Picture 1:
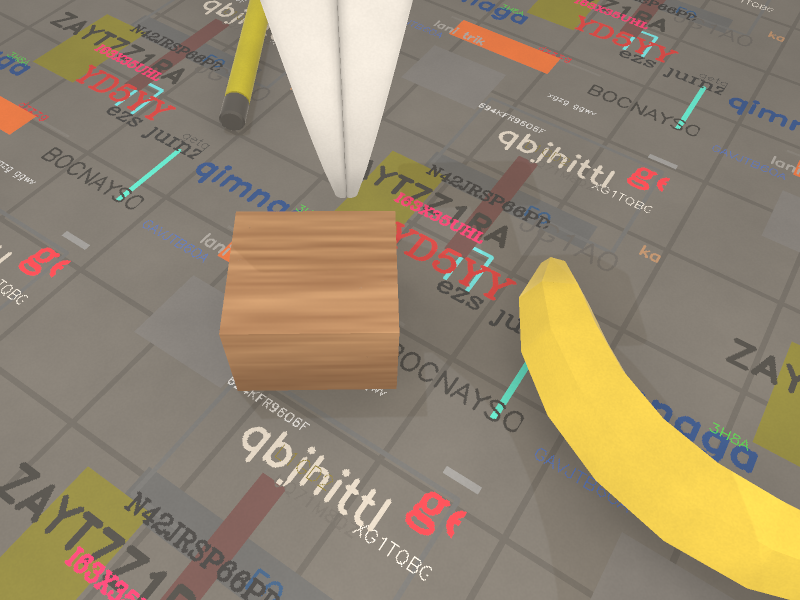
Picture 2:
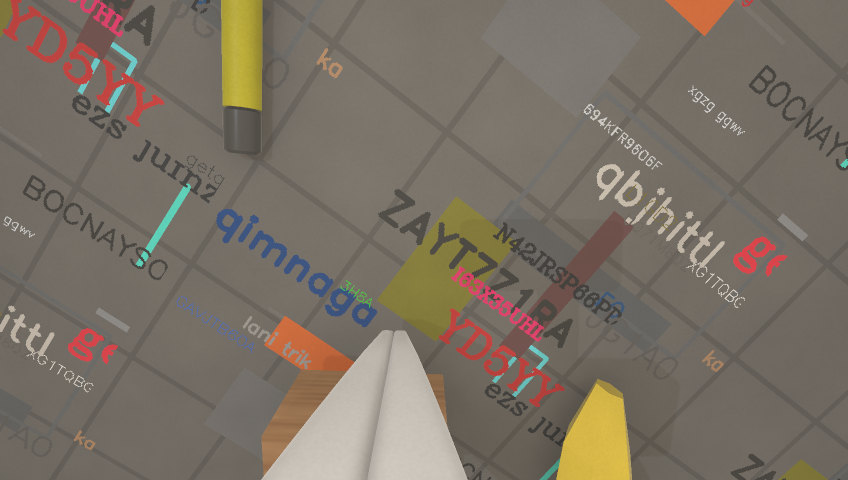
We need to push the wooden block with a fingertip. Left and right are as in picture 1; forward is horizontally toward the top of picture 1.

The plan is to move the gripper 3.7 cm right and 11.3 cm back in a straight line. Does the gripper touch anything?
Yes.
